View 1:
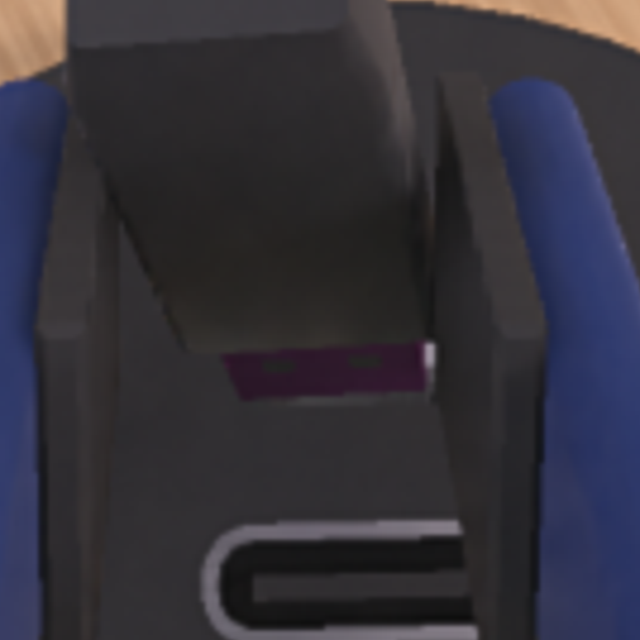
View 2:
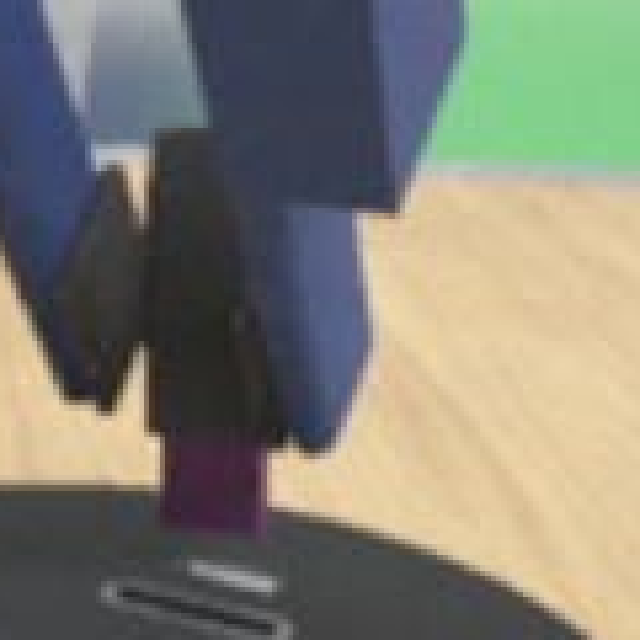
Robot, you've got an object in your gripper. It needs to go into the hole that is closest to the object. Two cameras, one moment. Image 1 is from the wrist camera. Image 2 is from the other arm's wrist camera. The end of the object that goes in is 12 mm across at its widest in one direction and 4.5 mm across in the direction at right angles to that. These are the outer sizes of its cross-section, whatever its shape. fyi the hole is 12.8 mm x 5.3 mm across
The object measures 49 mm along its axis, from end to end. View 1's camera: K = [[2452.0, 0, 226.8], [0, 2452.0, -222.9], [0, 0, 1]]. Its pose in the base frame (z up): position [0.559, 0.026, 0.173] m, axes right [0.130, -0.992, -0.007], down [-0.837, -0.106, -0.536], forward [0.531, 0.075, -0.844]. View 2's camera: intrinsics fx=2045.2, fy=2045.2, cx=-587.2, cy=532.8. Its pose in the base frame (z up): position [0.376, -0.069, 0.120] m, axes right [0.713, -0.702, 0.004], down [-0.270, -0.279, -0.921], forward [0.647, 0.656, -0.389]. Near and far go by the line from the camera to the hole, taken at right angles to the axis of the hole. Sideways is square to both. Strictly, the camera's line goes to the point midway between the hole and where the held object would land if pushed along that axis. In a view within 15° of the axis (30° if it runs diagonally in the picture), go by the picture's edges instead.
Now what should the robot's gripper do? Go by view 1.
Swing the object's back end 9° right, pivoting on its tip. Move the object 2.1 mm right and 2.3 mm to the far side. Then guide it straight in.

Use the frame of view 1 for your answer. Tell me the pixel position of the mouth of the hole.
(364, 365)

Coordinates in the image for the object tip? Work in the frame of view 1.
(332, 362)

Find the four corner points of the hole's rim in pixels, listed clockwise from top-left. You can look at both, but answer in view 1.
(266, 328), (459, 324), (464, 402), (268, 407)

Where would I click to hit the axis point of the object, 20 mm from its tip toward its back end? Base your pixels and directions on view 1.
(289, 232)

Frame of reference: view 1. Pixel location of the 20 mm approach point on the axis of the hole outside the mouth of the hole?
(378, 251)

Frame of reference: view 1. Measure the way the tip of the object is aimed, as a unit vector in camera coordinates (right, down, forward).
[0.16, 0.56, 0.81]

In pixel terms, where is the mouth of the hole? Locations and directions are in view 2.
(229, 573)

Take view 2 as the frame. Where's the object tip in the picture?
(213, 527)

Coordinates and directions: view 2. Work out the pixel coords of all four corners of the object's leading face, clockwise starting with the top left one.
(158, 527), (171, 518), (269, 527), (258, 537)

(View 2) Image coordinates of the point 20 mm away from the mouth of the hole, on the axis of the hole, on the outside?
(256, 422)

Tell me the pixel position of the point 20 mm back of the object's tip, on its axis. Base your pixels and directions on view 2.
(216, 369)

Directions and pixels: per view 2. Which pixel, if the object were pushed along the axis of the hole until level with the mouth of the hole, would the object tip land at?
(205, 573)

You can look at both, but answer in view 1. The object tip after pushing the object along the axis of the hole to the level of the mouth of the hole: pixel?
(329, 395)
